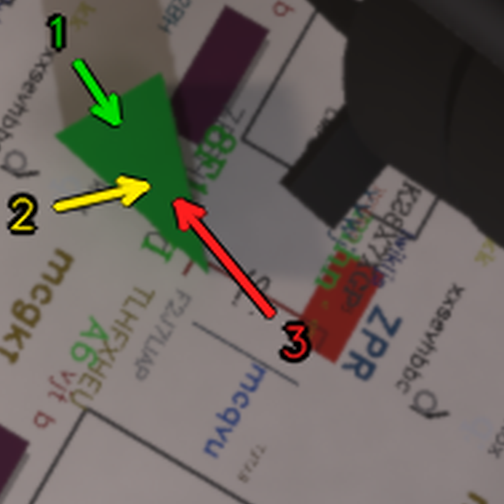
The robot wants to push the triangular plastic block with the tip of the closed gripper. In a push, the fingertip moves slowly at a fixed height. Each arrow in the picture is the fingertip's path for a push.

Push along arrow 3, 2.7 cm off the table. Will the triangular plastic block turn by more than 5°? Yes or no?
Yes
